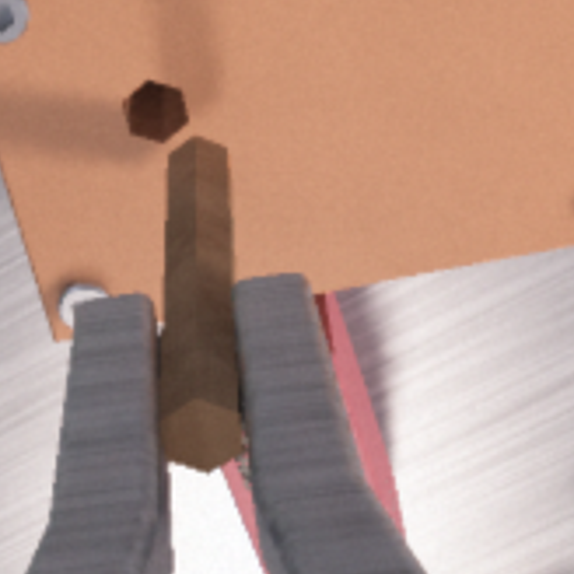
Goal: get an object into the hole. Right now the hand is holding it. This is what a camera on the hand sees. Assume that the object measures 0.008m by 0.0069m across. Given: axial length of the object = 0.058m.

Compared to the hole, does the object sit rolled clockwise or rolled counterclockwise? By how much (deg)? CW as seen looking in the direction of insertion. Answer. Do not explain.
Clockwise, 4°

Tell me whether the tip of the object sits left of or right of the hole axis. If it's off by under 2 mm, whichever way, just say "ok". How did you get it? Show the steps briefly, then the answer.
Tip at (199, 167), hole at (155, 112)
Gap along the axis ≈ 6.8 mm
Pushed straight in, it lands at (198, 140)
Its miss has a component of 41.7 px right
Scale that way ≈ 8.55 px/mm
Offset = 41.7 / 8.55 = 4.9 mm
Answer: Right

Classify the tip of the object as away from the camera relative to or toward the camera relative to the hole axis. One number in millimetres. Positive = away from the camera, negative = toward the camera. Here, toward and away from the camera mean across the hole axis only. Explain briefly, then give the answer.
Tip at (199, 167), hole at (155, 112)
Gap along the axis ≈ 6.8 mm
Pushed straight in, it lands at (198, 140)
Its miss has a component of 29.2 px away from the camera
Scale that way ≈ 7.9 px/mm
Offset = 29.2 / 7.9 = 3.7 mm
Answer: 3.7

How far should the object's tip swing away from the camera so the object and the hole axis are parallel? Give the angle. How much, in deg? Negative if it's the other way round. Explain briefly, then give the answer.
Tip at (199, 167)
50 mm back along its center line: (201, 388)
If it were straight, that would be at (213, 422)
The difference has a component of 32.9 px toward the camera
At about 9.02 px/mm, that's 32.9 / 9.02 = 3.6 mm
Its rear end leans asin(3.6 / 50) = 4° that way, so its tip points away from the camera
Answer: -4

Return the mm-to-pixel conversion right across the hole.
8.6

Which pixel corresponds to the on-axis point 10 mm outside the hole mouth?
(156, 151)

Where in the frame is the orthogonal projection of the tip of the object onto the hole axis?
(156, 138)
